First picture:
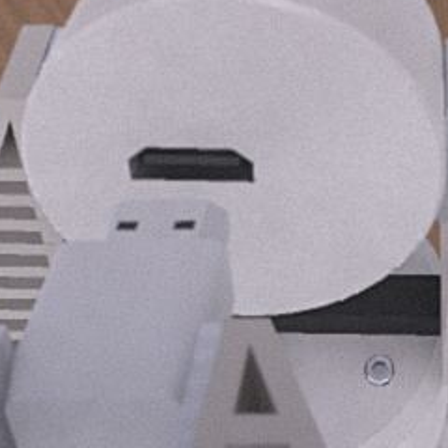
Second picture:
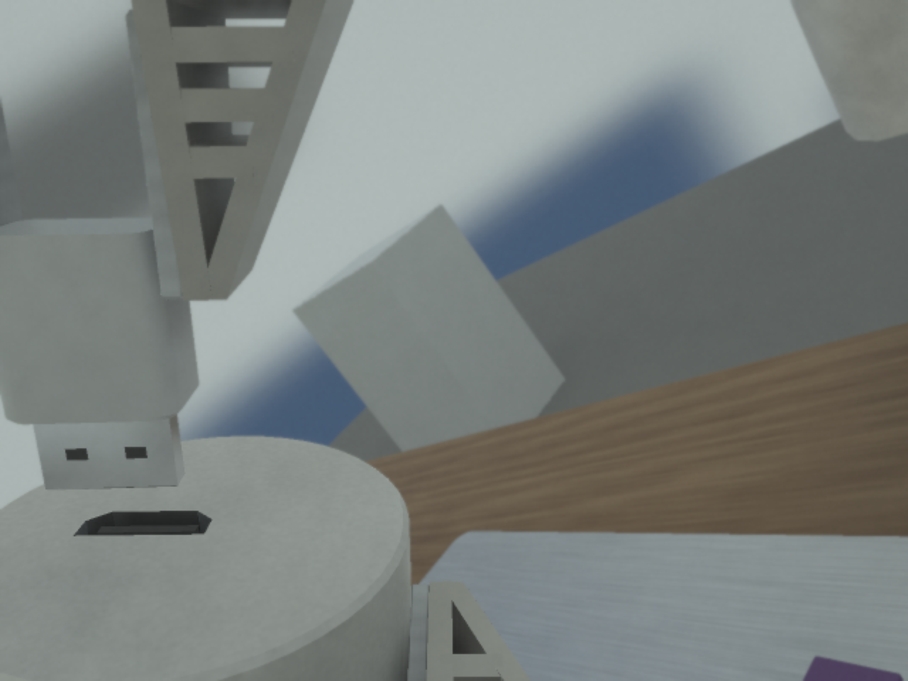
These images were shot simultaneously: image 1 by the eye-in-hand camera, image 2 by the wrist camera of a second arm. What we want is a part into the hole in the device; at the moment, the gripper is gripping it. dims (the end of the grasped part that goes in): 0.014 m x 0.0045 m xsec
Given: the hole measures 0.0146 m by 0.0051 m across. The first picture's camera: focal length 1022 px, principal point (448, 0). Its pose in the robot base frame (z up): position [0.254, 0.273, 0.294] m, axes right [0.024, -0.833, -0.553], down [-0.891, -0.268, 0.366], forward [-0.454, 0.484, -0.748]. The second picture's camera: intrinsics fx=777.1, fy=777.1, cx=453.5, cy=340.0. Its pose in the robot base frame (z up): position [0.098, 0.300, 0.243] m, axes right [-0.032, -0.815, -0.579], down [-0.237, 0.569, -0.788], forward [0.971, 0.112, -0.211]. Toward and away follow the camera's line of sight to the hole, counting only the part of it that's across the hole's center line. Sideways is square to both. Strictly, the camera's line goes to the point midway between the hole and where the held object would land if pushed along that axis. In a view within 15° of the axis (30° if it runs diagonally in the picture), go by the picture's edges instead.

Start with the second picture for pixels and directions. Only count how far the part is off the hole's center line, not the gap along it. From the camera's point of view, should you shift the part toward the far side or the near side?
The far side
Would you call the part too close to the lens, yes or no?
Yes
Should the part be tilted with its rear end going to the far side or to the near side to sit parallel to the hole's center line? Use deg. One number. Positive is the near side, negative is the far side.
0.0
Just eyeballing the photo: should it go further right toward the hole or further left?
It should go further right.
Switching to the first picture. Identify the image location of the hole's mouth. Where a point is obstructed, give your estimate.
(191, 164)
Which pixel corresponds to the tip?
(167, 213)
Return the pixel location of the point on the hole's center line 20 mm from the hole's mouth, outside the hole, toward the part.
(152, 294)
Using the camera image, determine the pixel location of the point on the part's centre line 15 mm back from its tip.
(135, 317)
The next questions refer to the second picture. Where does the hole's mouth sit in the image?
(147, 522)
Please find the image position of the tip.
(119, 479)
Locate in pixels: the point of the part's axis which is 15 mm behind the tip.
(99, 351)
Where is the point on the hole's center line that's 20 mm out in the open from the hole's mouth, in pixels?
(122, 359)
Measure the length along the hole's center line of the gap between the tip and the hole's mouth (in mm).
6.5
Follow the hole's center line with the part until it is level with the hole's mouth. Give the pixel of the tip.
(127, 530)
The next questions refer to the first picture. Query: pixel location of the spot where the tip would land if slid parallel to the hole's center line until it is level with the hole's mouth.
(179, 174)
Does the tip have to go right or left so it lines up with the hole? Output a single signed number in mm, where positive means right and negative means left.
1.0
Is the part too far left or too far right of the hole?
left
